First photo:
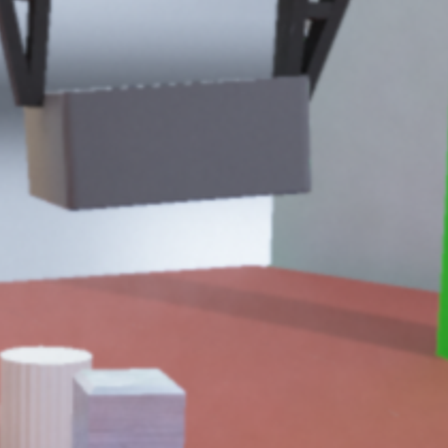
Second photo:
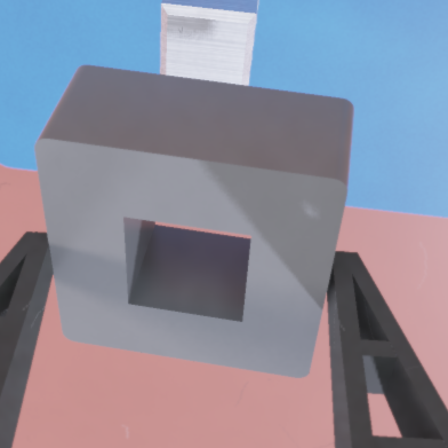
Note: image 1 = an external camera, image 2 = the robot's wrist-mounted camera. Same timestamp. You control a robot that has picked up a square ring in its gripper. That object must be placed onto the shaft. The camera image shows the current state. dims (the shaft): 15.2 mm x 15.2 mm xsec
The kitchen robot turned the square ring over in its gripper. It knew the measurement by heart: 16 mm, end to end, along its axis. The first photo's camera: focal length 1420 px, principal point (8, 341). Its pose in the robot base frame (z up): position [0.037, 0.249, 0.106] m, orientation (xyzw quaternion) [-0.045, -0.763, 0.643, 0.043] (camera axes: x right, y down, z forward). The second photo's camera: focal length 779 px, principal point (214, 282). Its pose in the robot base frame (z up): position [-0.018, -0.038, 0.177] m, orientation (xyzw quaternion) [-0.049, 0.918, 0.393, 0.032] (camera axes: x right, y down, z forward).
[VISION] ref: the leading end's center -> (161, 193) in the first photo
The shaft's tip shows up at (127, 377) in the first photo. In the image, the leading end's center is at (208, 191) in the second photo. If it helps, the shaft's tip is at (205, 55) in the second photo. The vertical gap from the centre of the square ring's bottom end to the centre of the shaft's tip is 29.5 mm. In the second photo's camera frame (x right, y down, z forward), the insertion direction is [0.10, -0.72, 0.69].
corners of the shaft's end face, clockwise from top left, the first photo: (80, 370), (157, 369), (176, 384), (95, 386)
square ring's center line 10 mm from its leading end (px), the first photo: (158, 128)
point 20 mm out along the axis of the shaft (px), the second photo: (190, 125)
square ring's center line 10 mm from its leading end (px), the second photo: (195, 238)
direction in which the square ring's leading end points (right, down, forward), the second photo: [0.17, -0.71, 0.69]
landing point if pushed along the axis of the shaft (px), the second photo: (226, 79)
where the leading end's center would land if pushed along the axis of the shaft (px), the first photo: (156, 381)
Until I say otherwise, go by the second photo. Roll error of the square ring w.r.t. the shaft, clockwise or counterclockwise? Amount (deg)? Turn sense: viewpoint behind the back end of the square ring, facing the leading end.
1° counterclockwise
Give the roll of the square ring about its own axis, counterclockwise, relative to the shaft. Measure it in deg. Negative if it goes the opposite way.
1
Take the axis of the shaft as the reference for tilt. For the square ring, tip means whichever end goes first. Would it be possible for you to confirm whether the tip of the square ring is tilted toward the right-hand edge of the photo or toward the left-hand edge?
It is tilted toward the right-hand edge.
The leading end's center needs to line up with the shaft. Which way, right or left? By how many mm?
4.2 mm left
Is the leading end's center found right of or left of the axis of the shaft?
right
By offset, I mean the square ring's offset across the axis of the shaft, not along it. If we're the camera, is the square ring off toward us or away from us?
away from us
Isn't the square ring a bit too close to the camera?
No
